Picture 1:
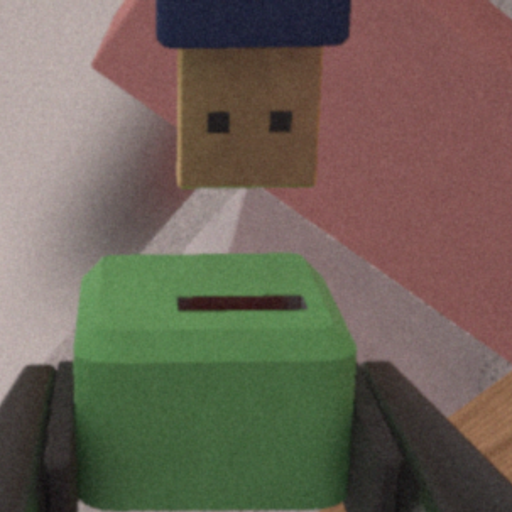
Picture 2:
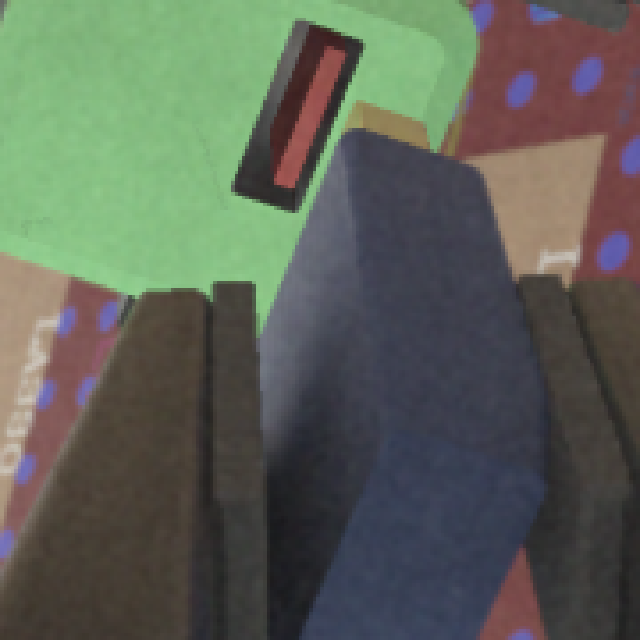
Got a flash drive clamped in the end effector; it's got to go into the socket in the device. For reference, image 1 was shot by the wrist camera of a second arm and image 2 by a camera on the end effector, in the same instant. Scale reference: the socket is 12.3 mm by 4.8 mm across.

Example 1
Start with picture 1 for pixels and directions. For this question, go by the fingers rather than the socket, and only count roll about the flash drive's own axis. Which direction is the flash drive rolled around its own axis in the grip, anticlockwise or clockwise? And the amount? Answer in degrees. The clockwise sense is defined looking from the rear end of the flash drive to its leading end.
21° clockwise
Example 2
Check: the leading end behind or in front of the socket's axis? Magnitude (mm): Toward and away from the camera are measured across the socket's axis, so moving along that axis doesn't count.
3 mm in front
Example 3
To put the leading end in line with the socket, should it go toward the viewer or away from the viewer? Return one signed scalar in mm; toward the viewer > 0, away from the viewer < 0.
-3
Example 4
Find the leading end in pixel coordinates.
[245, 182]
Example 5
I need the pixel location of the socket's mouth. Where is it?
[241, 303]
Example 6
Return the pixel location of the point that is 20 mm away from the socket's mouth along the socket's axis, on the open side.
[247, 87]
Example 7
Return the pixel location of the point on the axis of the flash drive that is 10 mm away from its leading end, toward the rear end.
[248, 66]
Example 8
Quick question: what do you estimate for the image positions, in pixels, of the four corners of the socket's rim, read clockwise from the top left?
[176, 296], [302, 294], [309, 310], [177, 311]
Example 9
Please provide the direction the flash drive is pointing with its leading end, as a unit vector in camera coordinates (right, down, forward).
[0.02, 0.91, 0.41]
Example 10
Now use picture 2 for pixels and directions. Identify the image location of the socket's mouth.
[296, 117]
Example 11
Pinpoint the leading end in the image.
[354, 201]
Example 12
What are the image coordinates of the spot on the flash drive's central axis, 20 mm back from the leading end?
[373, 326]
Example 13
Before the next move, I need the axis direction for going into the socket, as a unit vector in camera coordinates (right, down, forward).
[0.03, -0.42, 0.91]
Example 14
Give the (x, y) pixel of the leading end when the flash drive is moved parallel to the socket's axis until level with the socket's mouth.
[344, 138]
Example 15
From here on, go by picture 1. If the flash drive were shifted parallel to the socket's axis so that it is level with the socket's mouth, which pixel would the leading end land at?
[241, 314]
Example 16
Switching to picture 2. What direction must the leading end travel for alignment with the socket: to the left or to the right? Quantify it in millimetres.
3 mm left
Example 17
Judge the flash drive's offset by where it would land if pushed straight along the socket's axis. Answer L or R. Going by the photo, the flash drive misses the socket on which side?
R
